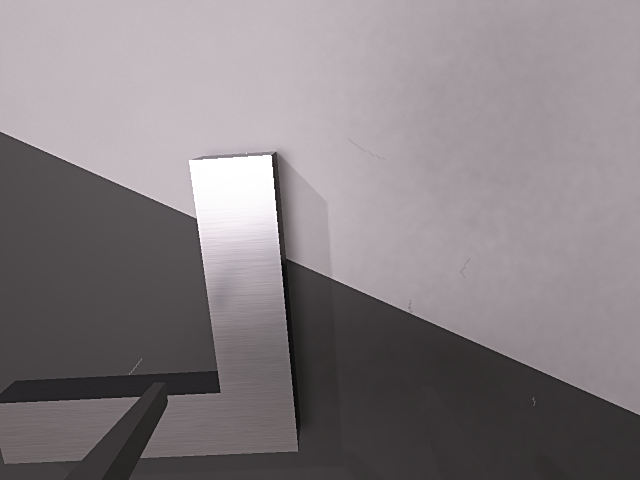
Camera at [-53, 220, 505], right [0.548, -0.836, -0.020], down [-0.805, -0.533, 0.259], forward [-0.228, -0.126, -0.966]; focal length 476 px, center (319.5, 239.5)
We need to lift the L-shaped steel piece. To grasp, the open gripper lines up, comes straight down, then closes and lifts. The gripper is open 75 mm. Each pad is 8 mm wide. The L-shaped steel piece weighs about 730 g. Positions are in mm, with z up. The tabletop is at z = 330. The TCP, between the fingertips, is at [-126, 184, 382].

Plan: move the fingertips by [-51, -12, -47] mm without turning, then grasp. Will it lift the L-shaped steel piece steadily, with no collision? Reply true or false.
false

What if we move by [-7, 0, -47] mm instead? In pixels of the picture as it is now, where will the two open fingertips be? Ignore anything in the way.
[198, 339] and [388, 341]

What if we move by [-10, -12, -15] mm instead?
[198, 405] and [424, 409]

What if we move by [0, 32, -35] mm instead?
[121, 293] and [330, 295]

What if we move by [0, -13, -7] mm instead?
[211, 400] and [451, 404]
